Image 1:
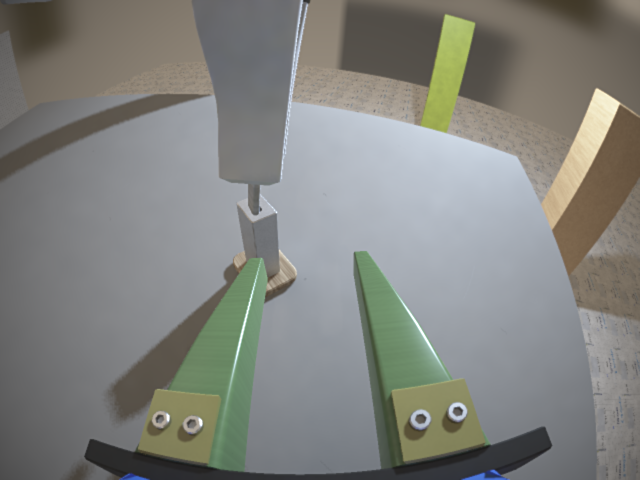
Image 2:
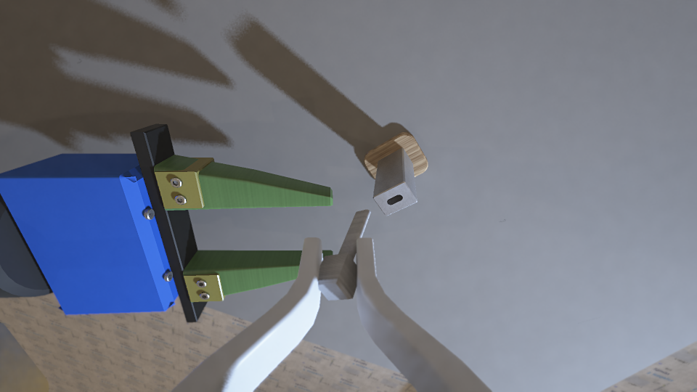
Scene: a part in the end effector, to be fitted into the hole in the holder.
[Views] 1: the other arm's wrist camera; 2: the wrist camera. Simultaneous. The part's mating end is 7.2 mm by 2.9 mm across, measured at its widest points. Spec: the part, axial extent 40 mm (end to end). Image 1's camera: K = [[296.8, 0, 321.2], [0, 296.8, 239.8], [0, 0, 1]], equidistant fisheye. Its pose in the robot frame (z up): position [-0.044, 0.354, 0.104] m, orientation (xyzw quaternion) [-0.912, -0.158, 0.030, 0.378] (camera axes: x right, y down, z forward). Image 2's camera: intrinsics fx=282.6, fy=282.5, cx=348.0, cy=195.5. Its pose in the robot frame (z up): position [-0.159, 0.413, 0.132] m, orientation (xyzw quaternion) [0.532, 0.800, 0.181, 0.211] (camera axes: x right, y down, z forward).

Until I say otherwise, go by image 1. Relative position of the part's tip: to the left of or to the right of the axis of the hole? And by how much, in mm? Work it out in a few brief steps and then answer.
Tip at (253, 208), hole at (256, 207)
Gap along the axis ≈ 10.2 mm
Pushed straight in, it lands at (255, 228)
Its miss has a component of 2.7 px left
Scale that way ≈ 2.37 px/mm
Offset = 2.7 / 2.37 = 1.1 mm
Answer: left, 1.1 mm
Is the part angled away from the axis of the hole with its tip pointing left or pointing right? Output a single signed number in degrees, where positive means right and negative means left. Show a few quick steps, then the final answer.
Tip at (253, 208)
10 mm back along its center line: (253, 190)
If it were straight, that would be at (251, 187)
The difference has a component of 2.4 px right
At about 2.79 px/mm, that's 2.4 / 2.79 = 0.9 mm
Its back end leans asin(0.9 / 10) = 5° that way, so its tip points left
Answer: -5
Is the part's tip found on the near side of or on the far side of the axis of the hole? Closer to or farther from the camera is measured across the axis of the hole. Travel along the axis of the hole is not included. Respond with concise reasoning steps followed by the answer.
Image 1: tip at (253, 208), hole at (256, 207)
Image 2: tip at (363, 212), hole at (394, 199)
Let g be the gap along the axis, d the offset away from image 1's camera, and s the offset to the right in image 1
s ≈ -1.1 mm
In image 1 it looks -0.5 mm out along the axis: 0.78 g + 0.63 d = -0.5
In image 2 it looks -13.4 mm across the axis (right is positive): 0.99 d + 0.12 s = -13.4
Solving: g = 10.2 mm, d = -13.4 mm
Answer: near side
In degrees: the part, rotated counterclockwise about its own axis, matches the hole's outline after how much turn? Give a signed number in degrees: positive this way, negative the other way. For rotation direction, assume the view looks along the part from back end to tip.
7
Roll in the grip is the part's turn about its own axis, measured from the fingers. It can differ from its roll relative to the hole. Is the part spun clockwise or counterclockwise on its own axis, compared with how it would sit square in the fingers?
counterclockwise
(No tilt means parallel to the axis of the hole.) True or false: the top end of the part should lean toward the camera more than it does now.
False
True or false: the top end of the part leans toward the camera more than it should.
True
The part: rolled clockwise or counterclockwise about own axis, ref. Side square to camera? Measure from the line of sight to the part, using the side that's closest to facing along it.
counterclockwise
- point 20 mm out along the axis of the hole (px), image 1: (252, 168)
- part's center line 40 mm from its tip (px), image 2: (331, 291)
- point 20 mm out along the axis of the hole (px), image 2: (394, 226)
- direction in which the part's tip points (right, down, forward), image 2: [0.29, -0.59, 0.75]
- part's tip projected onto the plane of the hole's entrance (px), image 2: (365, 200)
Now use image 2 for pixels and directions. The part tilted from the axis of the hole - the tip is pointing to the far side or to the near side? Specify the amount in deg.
near side, 7 degrees
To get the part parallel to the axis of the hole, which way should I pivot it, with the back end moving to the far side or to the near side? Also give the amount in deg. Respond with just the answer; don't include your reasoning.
near side, 7 degrees
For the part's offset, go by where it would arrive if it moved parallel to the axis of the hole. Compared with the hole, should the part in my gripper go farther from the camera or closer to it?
It should go closer to the camera.
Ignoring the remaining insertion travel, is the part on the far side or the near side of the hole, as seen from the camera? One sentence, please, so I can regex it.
It is on the far side.
